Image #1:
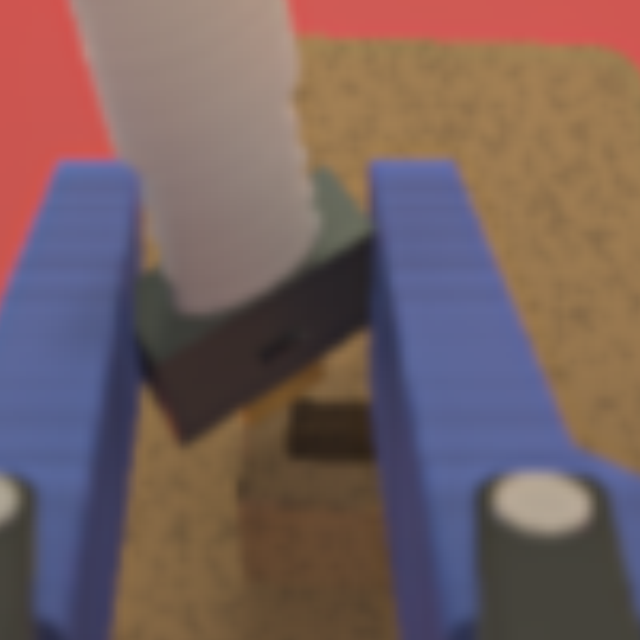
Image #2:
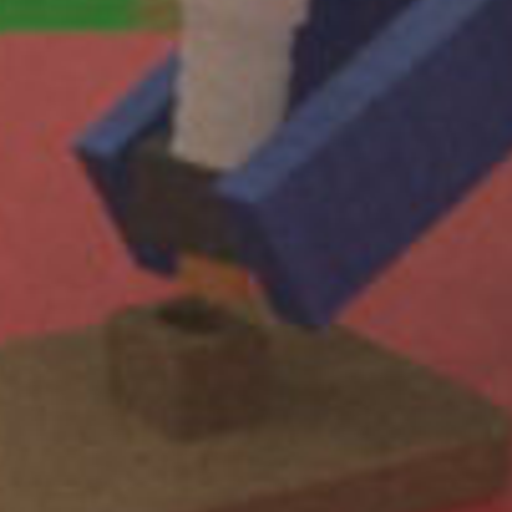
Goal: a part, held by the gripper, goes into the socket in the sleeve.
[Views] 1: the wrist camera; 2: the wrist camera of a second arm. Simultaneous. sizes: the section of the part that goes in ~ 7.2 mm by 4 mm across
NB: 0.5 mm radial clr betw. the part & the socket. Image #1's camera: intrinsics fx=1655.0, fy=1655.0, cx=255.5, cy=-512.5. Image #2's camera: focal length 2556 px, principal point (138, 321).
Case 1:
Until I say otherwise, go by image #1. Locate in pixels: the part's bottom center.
(276, 384)
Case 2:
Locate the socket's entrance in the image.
(338, 431)
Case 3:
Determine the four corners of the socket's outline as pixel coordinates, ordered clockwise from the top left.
(288, 397), (391, 402), (390, 466), (284, 460)
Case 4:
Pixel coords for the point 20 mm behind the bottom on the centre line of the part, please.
(235, 218)
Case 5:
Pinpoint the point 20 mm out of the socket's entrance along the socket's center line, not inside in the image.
(331, 270)
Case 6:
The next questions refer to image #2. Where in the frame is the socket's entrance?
(189, 320)
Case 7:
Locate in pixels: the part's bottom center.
(211, 290)
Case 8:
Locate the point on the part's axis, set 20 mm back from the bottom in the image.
(229, 118)
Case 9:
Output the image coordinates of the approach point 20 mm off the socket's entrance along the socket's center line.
(194, 148)
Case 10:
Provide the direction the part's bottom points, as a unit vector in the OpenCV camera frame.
[-0.08, 0.90, 0.42]
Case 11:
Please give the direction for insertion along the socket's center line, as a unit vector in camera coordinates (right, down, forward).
[-0.02, 0.94, 0.35]
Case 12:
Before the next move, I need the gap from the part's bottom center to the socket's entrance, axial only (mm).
5.1
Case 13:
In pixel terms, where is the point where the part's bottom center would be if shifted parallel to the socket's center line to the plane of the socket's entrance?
(210, 334)
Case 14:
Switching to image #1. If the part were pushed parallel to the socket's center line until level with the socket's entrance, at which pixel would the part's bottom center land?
(278, 422)
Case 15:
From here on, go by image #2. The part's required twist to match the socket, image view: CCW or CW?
CW
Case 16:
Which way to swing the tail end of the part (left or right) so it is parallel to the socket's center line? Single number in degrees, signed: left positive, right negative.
4
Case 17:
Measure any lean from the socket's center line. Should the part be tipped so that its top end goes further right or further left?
left
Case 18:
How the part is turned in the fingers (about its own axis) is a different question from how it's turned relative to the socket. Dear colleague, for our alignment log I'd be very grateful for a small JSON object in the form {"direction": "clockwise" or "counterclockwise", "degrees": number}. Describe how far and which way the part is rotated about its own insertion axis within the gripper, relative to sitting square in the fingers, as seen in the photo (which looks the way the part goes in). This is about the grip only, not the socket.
{"direction": "counterclockwise", "degrees": 30}
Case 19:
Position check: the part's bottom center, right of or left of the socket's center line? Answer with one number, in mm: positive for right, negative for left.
2.4
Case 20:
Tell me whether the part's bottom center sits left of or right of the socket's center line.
right
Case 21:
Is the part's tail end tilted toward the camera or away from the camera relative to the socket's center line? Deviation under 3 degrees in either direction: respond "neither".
toward
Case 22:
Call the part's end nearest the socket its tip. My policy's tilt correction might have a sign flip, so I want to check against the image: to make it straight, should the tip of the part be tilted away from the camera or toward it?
The tip should be tilted toward the camera.
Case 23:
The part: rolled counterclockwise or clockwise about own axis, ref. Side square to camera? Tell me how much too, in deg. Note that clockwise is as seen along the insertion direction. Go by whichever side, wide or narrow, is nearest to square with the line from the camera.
Hard to tell from this view: somewhere between 40 degrees clockwise and 4 degrees clockwise. A closer look or another angle would help.
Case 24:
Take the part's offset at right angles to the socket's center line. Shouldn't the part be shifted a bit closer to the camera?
No
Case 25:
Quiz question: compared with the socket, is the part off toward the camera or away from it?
Toward it
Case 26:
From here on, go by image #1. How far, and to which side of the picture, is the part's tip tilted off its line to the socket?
6° to the right
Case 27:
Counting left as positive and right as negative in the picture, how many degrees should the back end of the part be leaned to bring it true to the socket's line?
-6°
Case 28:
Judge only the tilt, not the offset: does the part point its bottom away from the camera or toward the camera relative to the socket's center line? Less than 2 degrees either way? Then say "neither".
neither
